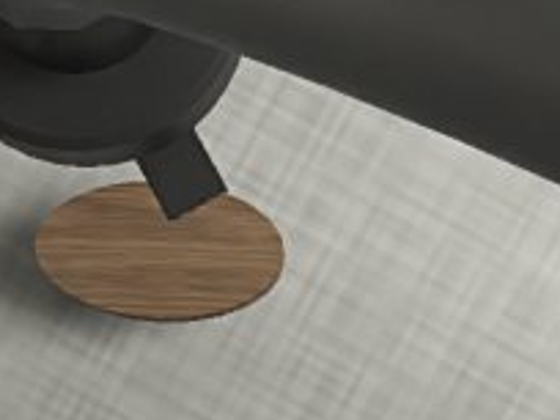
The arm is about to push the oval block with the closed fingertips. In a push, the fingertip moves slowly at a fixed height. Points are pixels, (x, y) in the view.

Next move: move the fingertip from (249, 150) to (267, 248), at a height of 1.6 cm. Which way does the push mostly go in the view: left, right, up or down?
down

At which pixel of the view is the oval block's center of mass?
(162, 253)

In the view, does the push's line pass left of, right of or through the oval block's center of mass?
Right of it

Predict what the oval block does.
It slides, and turns clockwise by about 25° (seen from above).
